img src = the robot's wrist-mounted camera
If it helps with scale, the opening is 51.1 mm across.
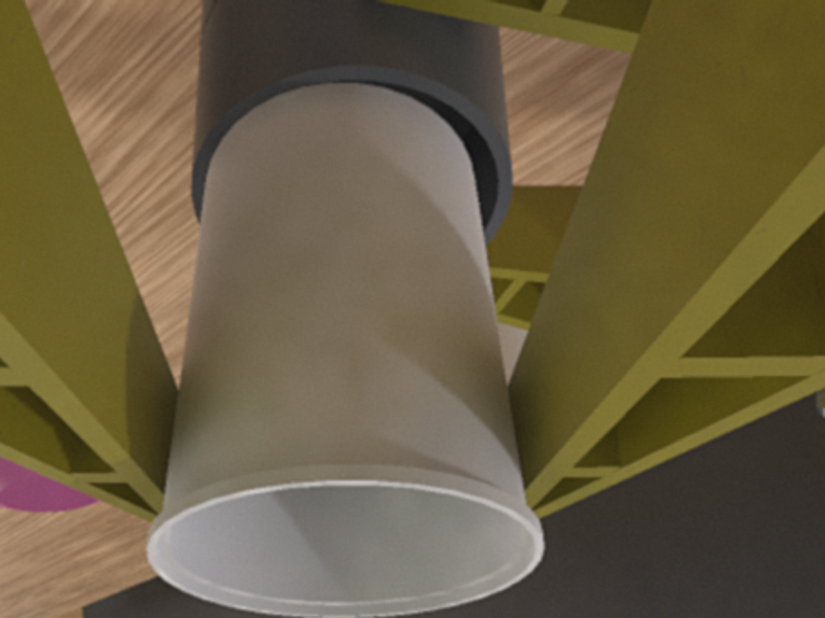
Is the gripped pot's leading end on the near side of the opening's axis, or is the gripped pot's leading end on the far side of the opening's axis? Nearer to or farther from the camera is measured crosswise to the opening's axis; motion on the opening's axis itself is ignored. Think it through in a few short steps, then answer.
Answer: Leading end at [339, 207], opening at [351, 207]
Gap along the axis ≈ 2.0 mm
Pushed straight in, it lands at [339, 197]
Its miss has a component of 10.0 px to the near side
Scale that way ≈ 4.14 px/mm
Offset = 10.0 / 4.14 = 2.4 mm
Answer: near side

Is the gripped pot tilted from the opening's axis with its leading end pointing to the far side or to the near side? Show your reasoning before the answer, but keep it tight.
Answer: Leading end at [339, 207]
50 mm back along its center line: [343, 465]
If it were straight, that would be at [342, 476]
The difference has a component of 10.1 px to the near side
At about 2.53 px/mm, that's 10.1 / 2.53 = 4.0 mm
Its back end leans asin(4.0 / 50) = 5° that way, so its leading end points to the far side
Answer: far side
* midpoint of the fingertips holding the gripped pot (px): [343, 481]
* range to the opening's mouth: 14.4 cm
